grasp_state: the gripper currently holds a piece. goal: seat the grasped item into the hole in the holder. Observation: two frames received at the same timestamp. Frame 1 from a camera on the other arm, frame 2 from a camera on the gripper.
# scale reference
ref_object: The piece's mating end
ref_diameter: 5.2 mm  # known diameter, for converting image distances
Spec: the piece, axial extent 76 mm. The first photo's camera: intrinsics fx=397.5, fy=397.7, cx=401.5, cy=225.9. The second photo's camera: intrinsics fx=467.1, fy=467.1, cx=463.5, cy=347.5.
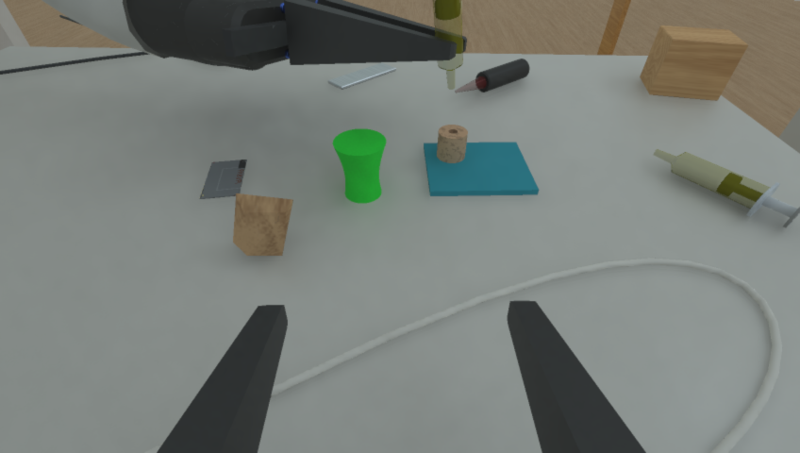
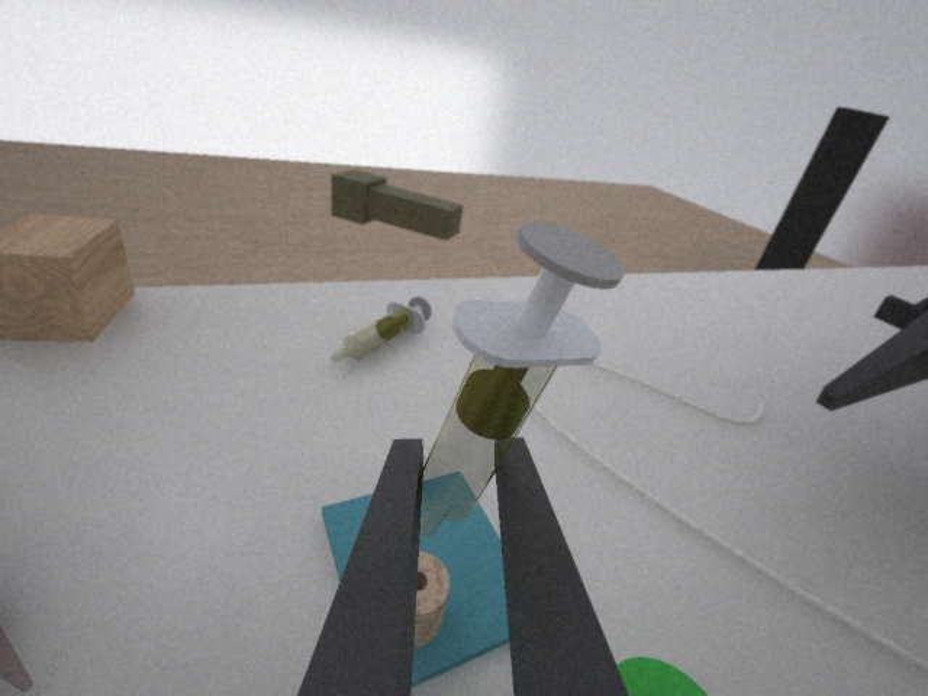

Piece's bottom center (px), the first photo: (451, 87)
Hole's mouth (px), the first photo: (453, 131)
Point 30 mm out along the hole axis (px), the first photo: (457, 83)
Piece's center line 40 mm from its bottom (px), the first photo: (447, 14)
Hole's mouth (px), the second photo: (417, 581)
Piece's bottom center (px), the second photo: (427, 529)
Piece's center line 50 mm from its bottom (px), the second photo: (506, 377)
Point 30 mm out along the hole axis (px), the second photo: (429, 509)
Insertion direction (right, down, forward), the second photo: [-0.15, 0.84, 0.52]
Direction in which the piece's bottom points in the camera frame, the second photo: [-0.33, 0.76, 0.56]
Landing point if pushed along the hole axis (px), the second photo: (416, 593)
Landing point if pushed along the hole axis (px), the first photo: (447, 130)
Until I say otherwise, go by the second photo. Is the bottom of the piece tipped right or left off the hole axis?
Left
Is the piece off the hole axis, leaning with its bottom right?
No
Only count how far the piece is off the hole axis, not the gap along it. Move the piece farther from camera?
Yes
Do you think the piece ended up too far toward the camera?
Yes
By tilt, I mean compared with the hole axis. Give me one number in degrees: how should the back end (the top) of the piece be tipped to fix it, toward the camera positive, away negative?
-3.6°
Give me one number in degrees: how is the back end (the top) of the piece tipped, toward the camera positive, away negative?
+3.6°
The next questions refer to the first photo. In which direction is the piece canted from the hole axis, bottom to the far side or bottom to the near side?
Far side
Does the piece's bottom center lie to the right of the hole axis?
No
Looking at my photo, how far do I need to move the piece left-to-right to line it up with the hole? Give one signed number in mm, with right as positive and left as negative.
+3.4 mm
